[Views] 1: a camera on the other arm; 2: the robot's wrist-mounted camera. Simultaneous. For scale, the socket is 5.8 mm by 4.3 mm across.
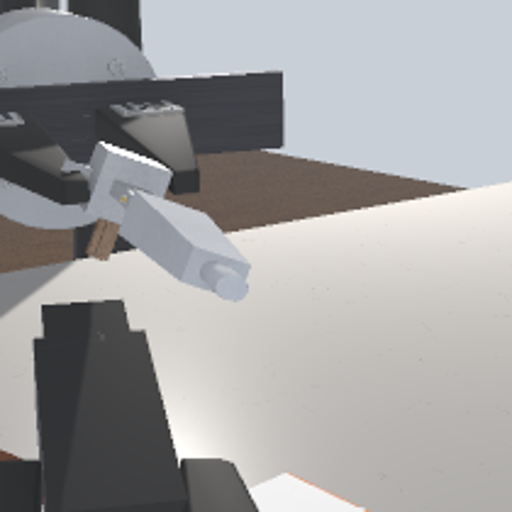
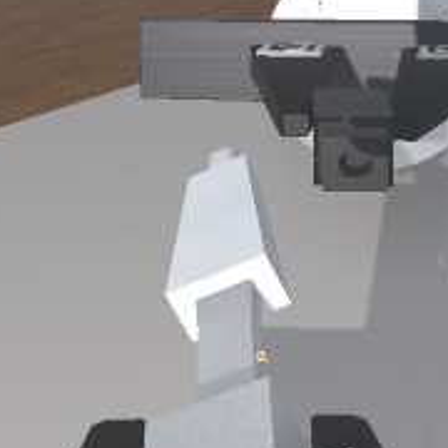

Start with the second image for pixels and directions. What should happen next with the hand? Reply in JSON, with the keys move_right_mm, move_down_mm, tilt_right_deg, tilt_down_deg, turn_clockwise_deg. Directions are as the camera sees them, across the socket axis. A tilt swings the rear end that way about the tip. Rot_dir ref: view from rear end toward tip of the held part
{"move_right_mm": 21.5, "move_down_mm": 1.6, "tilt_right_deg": -6, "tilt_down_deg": -15, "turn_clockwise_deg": 24}
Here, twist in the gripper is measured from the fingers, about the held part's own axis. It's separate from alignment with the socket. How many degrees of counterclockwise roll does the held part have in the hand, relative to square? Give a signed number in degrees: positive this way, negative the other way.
+24
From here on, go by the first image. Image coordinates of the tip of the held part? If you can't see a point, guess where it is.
(232, 288)
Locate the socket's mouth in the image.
(82, 331)
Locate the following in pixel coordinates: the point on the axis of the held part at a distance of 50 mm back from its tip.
(145, 207)
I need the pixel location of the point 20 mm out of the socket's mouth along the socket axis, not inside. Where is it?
(70, 254)
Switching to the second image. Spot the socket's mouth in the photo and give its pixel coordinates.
(355, 164)
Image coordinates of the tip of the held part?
(223, 158)
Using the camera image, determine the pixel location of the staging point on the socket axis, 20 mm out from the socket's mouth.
(360, 197)
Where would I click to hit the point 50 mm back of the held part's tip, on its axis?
(230, 361)
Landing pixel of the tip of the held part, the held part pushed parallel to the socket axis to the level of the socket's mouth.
(226, 151)
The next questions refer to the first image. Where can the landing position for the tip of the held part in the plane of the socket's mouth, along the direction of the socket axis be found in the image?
(240, 307)
